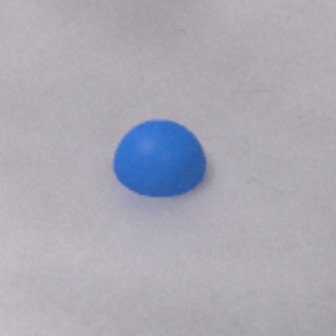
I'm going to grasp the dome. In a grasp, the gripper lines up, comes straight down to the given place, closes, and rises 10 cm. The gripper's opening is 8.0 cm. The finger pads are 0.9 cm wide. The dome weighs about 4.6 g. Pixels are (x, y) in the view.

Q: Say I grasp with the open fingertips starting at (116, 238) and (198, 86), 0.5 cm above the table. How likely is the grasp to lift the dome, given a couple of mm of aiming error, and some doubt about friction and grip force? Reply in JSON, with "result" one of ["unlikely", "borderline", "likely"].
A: {"result": "borderline"}
